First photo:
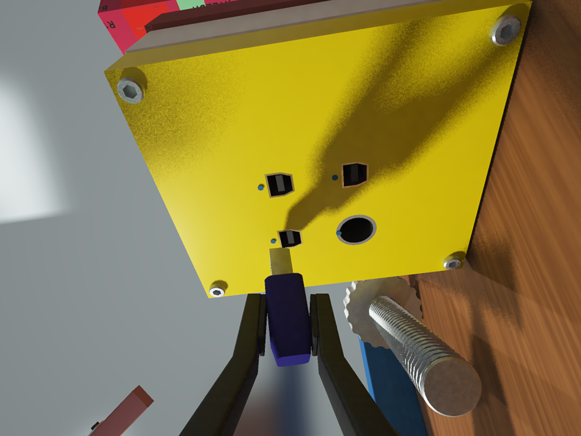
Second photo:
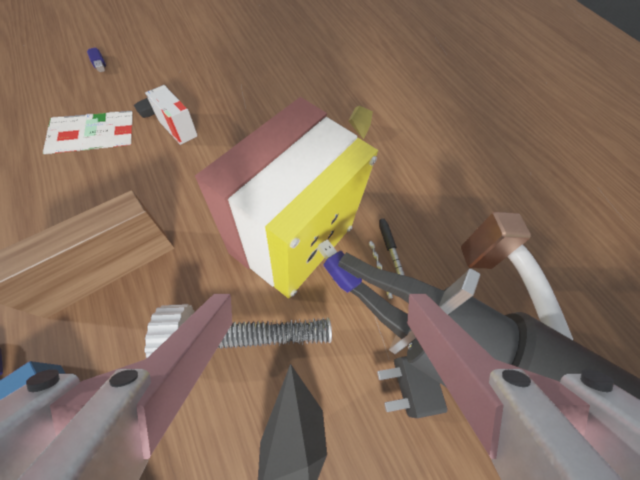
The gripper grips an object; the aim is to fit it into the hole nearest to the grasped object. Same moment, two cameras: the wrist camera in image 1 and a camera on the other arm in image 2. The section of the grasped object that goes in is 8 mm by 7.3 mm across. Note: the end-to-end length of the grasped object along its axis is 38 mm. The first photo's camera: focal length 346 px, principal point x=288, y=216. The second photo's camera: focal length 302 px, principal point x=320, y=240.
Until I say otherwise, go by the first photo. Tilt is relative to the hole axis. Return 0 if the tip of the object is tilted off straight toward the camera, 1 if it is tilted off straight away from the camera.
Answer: 0

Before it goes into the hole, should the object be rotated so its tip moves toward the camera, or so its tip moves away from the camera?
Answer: It should be rotated so its tip moves away from the camera.

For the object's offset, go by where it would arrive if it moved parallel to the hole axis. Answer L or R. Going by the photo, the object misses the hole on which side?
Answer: L

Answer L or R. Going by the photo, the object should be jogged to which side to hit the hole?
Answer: R

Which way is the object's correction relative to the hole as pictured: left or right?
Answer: Right

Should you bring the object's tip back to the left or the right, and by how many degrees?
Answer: The right, 5°

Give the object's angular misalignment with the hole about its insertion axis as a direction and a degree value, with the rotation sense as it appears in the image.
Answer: clockwise 8 deg

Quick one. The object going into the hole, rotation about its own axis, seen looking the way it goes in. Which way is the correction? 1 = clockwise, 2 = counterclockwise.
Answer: 2

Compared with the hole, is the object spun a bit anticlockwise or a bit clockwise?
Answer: clockwise

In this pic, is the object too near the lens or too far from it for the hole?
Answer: Too far
